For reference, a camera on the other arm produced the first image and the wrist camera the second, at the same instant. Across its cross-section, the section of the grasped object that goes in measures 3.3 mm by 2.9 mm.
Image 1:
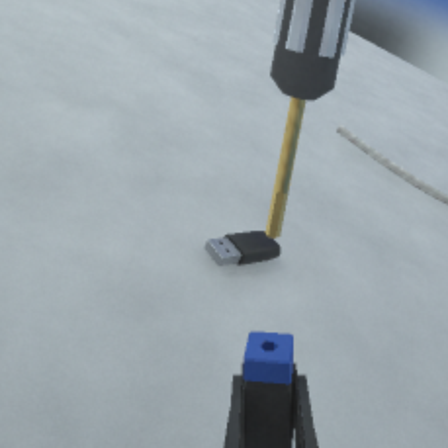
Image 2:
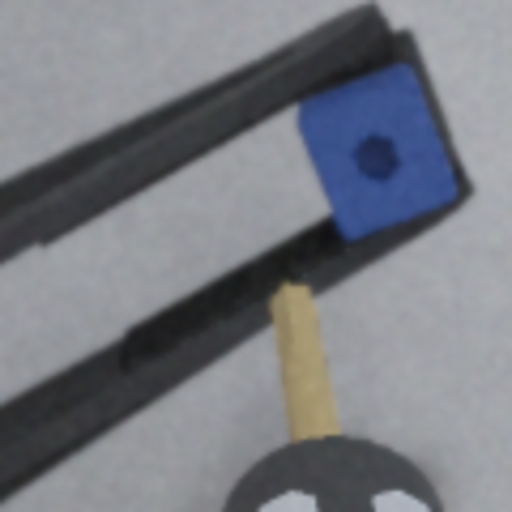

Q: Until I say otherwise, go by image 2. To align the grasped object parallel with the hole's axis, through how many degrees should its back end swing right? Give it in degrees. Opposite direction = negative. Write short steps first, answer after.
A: Tip at (293, 303)
20 mm back along its center line: (315, 434)
If it were straight, that would be at (279, 387)
The difference has a component of 32.7 px right
At about 15.78 px/mm, that's 32.7 / 15.78 = 2.1 mm
Its back end leans asin(2.1 / 20) = 6° that way, so its tip points left
Answer: -6
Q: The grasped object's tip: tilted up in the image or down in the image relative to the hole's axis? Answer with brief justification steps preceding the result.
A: Tip at (293, 303)
20 mm back along its center line: (315, 434)
If it were straight, that would be at (279, 387)
The difference has a component of 49.8 px down in the image
At about 15.42 px/mm, that's 49.8 / 15.42 = 3.2 mm
Its back end leans asin(3.2 / 20) = 9° that way, so its tip points up in the image
Answer: up
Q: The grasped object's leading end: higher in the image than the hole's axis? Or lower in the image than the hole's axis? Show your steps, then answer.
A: Tip at (293, 303), hole at (376, 159)
Gap along the axis ≈ 29.2 mm
Pushed straight in, it lands at (310, 207)
Its miss has a component of 46.8 px down in the image
Scale that way ≈ 12.81 px/mm
Offset = 46.8 / 12.81 = 3.7 mm
Answer: lower
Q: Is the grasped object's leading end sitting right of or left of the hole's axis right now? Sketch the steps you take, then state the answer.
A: Tip at (293, 303), hole at (376, 159)
Gap along the axis ≈ 29.2 mm
Pushed straight in, it lands at (310, 207)
Its miss has a component of 68.9 px left
Scale that way ≈ 12.49 px/mm
Offset = 68.9 / 12.49 = 5.5 mm
Answer: left
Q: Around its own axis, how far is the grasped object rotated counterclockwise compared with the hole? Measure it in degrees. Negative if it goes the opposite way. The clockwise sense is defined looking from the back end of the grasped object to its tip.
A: 0
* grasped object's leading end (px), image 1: (272, 235)
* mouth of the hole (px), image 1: (269, 345)
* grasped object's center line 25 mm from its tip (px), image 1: (294, 121)
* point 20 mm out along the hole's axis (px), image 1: (268, 260)
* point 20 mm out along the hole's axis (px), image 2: (371, 218)
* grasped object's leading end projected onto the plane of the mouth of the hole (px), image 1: (273, 365)
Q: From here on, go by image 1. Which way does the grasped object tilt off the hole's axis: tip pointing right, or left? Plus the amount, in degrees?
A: 11° left
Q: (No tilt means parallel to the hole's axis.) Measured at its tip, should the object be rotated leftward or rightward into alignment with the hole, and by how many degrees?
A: Rightward, 11°
